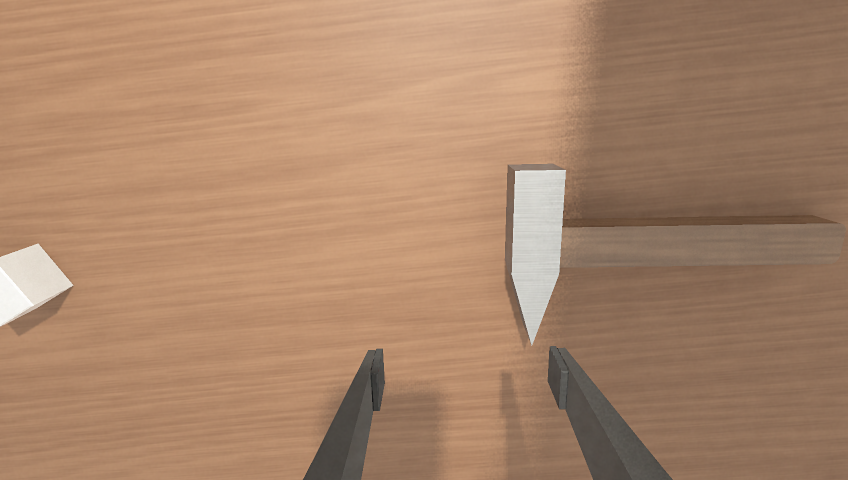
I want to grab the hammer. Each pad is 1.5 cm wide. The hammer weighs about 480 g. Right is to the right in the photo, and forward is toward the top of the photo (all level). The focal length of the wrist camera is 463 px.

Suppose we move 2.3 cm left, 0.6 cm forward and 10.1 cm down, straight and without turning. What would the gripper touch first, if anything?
Nothing

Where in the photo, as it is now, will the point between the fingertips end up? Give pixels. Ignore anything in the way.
(413, 260)

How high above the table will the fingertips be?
2.0 cm
